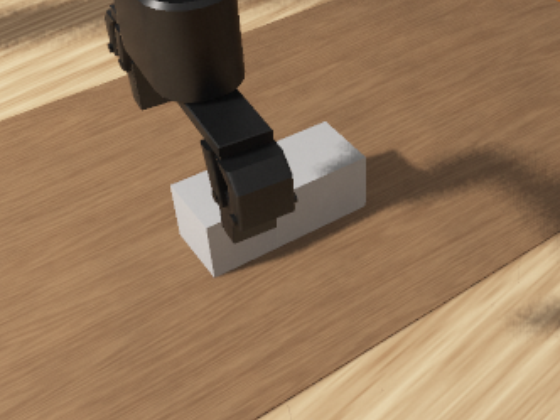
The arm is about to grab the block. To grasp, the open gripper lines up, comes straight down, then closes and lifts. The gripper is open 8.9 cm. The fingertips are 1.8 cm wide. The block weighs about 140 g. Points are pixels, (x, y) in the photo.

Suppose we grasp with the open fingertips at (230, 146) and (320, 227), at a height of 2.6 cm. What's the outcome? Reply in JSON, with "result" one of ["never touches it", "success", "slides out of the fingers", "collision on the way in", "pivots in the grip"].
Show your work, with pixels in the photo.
Way in: clear.
The fingers overlap it by 1.1 cm from their tips.
Width at the pads: 4.1 cm
Once gripped, the pads press on it head-on.
Weight: about 140 g
Center of mass: (272, 196), 0.2 cm horizontally from the middle of where it's gripped
The pads can hold that.
Answer: {"result": "success"}
